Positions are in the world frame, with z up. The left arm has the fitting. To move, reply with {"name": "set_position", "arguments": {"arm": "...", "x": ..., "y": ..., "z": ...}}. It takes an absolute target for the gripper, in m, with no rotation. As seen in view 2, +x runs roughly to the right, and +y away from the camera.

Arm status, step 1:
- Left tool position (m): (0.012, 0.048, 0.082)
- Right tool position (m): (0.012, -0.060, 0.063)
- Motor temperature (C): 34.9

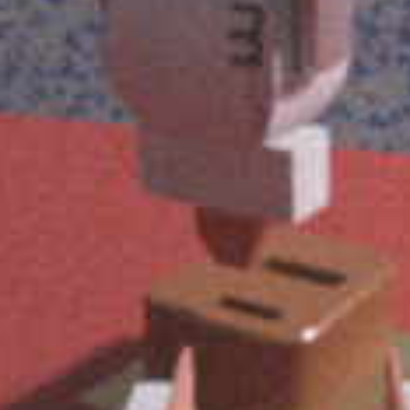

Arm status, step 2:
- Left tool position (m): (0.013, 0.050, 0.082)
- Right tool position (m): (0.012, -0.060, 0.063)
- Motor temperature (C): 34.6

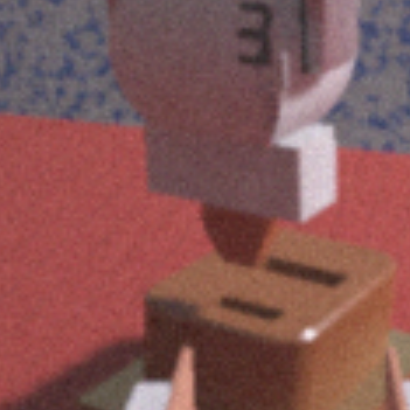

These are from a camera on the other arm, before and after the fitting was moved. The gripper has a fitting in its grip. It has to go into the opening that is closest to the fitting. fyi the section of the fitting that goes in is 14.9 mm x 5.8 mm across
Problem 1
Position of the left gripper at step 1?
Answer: (0.012, 0.048, 0.082)
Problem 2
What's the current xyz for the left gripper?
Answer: (0.013, 0.050, 0.082)
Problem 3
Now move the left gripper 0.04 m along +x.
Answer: {"name": "set_position", "arguments": {"arm": "left", "x": 0.053, "y": 0.050, "z": 0.082}}
